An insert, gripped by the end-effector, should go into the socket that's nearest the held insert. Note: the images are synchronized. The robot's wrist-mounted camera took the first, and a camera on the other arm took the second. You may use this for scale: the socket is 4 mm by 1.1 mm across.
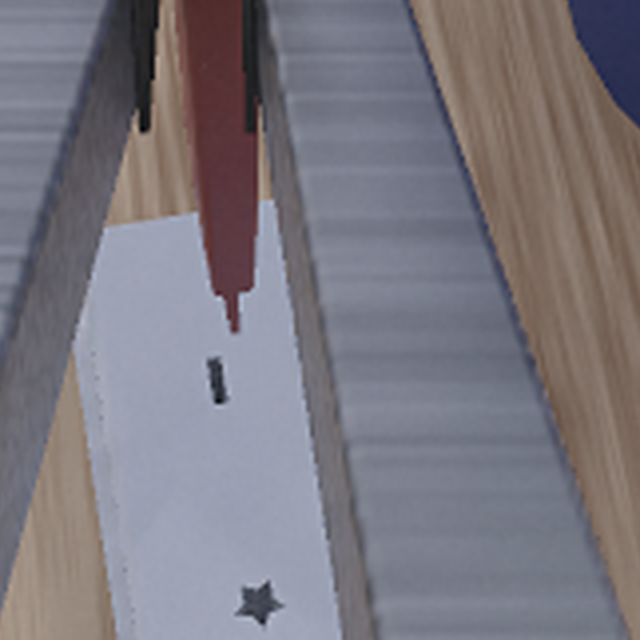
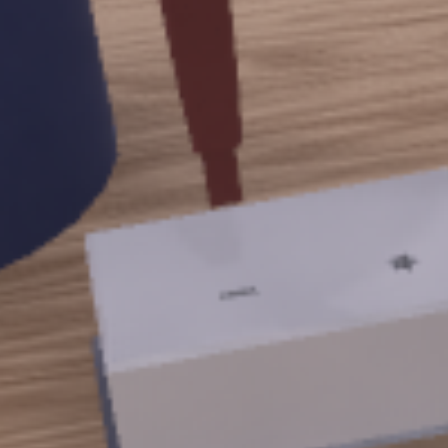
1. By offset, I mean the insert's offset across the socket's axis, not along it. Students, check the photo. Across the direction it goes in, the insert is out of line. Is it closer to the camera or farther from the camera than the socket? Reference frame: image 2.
Farther

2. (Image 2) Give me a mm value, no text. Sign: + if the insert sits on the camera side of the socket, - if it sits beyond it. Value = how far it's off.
-1
